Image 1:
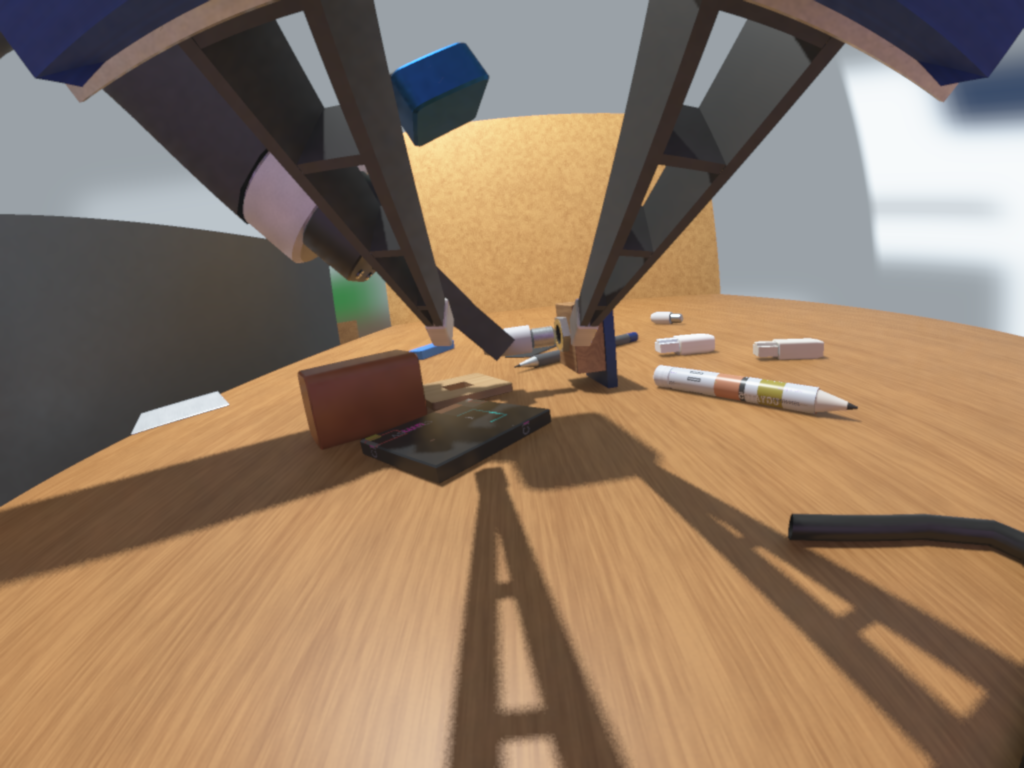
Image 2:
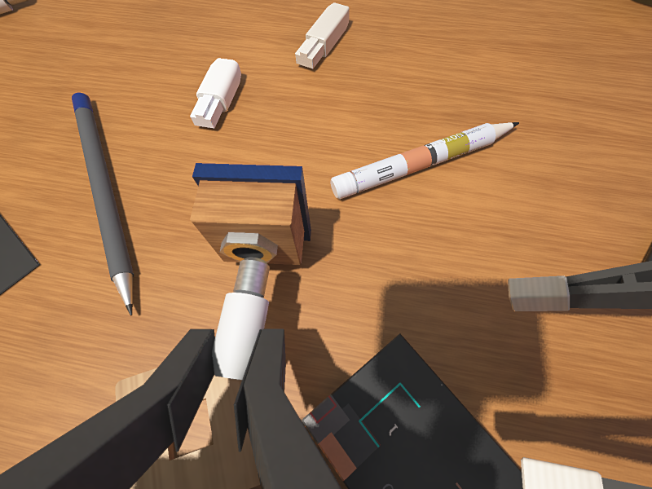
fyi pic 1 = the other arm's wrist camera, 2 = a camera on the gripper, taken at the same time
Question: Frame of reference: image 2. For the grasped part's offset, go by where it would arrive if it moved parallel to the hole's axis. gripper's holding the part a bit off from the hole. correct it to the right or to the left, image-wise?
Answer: to the left
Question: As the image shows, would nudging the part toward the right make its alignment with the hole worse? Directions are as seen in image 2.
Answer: Yes
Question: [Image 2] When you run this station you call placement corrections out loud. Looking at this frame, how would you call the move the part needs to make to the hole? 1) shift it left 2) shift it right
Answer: 1
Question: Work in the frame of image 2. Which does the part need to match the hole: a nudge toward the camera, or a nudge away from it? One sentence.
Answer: It needs a nudge away from the camera.
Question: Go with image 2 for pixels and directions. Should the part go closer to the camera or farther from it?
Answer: Farther
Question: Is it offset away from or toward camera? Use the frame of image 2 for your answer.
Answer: Toward
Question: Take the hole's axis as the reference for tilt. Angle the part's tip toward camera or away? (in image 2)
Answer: away
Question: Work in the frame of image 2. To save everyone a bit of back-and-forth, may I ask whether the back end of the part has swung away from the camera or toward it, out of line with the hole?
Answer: Away
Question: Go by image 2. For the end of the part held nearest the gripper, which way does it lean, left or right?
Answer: left
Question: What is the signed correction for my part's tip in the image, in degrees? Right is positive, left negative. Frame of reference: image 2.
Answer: -3°
